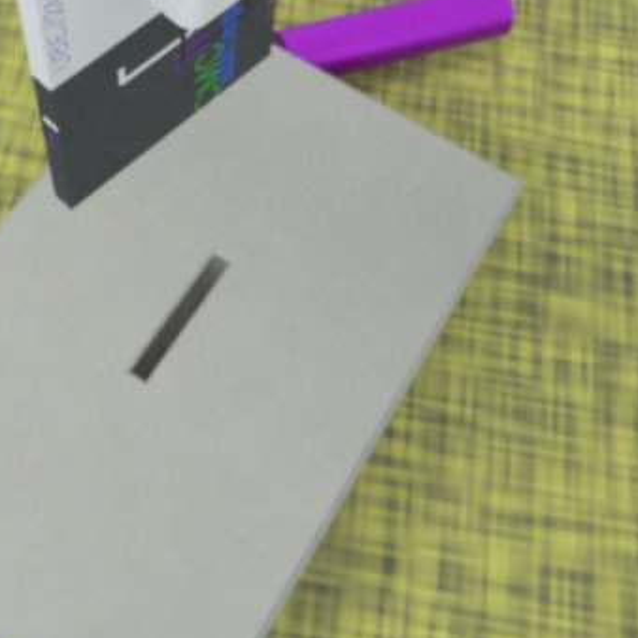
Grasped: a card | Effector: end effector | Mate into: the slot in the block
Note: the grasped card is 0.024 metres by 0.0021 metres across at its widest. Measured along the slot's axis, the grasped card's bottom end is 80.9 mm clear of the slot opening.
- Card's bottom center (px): [167, 123]
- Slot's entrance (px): [181, 314]
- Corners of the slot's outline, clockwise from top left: [215, 251], [230, 261], [146, 380], [129, 370]
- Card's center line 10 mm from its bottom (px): [166, 51]
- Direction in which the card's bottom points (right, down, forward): [-0.04, 0.51, 0.86]
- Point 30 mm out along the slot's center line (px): [190, 227]
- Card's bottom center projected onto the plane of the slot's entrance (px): [151, 413]
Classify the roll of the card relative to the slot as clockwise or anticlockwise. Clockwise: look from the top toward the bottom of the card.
Clockwise
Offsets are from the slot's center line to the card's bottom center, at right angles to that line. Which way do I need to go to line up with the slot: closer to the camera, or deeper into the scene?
Deeper into the scene.
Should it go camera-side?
No.
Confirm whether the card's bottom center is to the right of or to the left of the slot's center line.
Left
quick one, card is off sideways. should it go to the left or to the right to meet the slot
to the right
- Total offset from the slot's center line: 1.7 cm
